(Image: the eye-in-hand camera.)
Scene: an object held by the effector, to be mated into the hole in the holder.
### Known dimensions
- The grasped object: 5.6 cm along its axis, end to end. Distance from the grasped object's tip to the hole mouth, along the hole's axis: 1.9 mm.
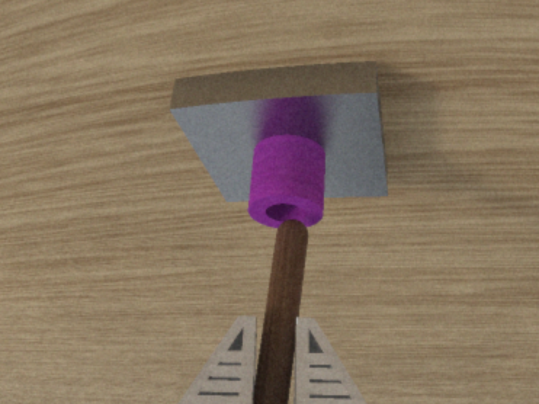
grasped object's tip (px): [294, 221]
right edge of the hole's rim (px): [305, 214]

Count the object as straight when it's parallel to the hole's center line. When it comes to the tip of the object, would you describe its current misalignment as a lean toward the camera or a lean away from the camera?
Away

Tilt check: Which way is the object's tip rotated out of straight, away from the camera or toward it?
The tip is rotated 5.4° away from the camera.
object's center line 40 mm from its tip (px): [272, 389]

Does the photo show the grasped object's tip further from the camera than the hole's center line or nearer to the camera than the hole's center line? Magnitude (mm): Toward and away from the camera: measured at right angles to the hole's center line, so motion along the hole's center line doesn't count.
further, 0.3 mm

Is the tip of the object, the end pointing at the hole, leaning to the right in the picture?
Yes

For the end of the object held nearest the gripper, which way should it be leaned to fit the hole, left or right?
right
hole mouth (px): [285, 213]
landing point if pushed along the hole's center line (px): [294, 214]
